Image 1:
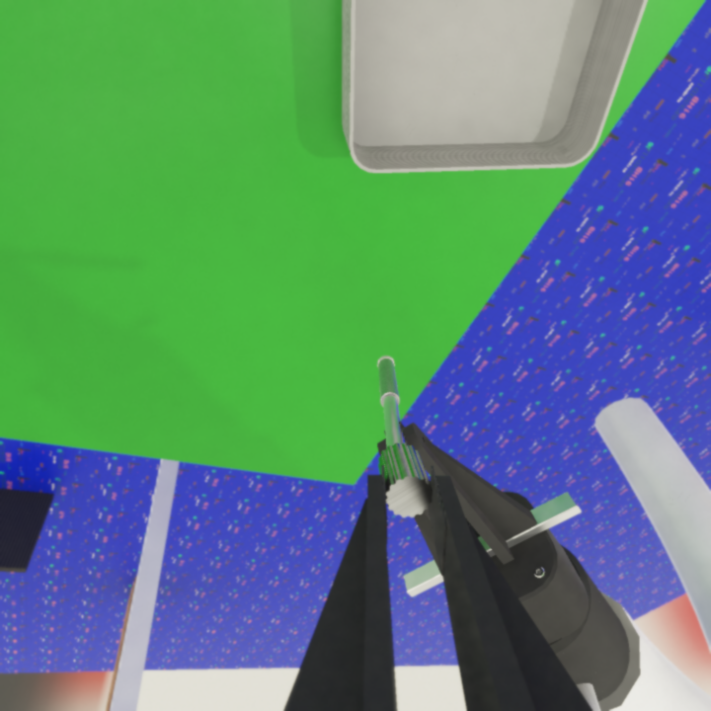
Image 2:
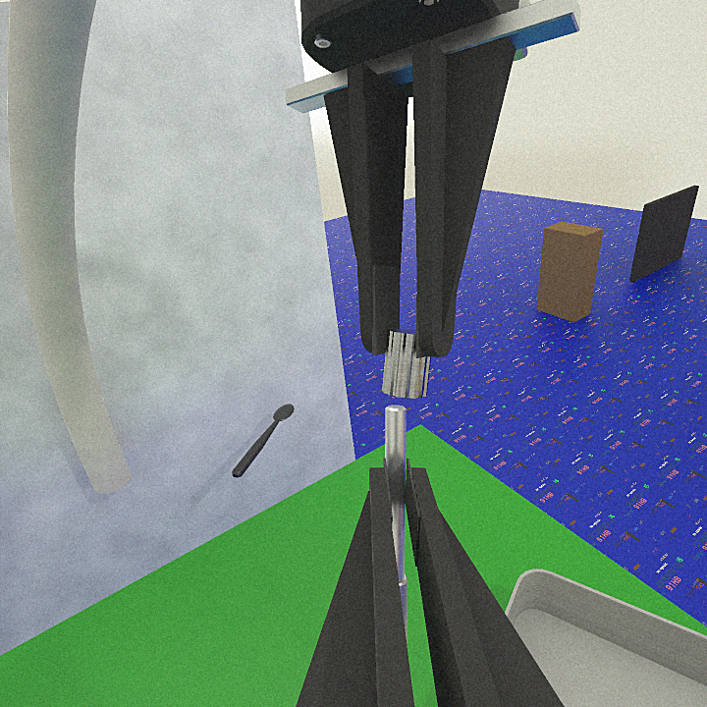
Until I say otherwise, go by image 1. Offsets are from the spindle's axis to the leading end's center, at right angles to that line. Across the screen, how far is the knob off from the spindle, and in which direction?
0.8 mm to the right
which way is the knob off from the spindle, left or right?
right
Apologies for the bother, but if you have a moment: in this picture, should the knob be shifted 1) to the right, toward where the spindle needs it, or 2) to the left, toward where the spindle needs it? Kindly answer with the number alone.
2
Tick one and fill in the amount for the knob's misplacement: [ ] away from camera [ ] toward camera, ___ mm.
Toward camera, 5.7 mm
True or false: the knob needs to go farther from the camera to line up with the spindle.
True
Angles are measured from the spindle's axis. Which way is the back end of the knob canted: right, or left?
It's canted right.
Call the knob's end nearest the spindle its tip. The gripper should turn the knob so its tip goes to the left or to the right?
So the tip goes to the right.
